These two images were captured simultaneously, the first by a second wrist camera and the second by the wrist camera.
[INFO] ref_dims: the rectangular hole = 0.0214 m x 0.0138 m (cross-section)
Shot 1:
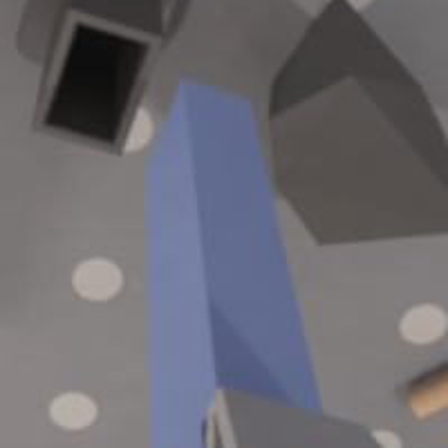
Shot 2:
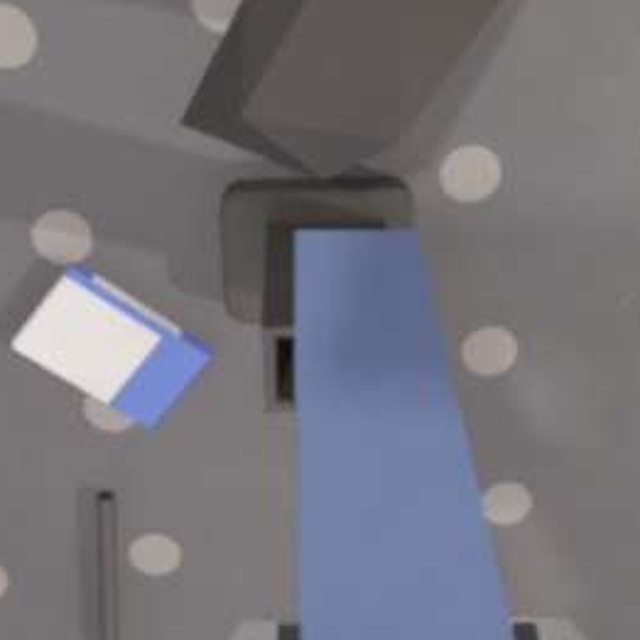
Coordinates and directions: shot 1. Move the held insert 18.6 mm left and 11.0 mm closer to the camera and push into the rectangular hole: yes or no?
Yes. It's already straight, so go ahead.

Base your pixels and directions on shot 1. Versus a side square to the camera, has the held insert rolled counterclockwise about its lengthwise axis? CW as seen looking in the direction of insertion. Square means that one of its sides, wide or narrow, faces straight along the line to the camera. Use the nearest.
no
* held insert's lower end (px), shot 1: x=196, y=135
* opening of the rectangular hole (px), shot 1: x=96, y=85
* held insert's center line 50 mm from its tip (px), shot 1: x=213, y=283
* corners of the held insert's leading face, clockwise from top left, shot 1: x=182, y=77, x=248, y=99, x=208, y=190, x=144, y=170
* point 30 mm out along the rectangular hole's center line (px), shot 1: x=90, y=159
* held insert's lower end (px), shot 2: x=355, y=265
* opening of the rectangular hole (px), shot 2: x=333, y=369
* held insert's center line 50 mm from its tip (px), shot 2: x=373, y=425
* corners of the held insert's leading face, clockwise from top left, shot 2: x=295, y=230, x=416, y=230, x=412, y=299, x=295, y=299
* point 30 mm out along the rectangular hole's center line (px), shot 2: x=339, y=466
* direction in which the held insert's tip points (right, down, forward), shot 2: [-0.04, -0.46, 0.89]
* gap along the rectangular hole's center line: 0.2 mm
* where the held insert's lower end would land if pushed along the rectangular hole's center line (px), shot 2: x=355, y=265
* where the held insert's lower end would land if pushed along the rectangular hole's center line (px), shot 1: x=195, y=135

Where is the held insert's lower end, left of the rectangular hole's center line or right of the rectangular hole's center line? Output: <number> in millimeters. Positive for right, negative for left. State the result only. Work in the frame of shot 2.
5.5

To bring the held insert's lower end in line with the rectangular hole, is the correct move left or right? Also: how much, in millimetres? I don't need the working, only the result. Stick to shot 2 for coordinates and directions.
left, 5.5 mm
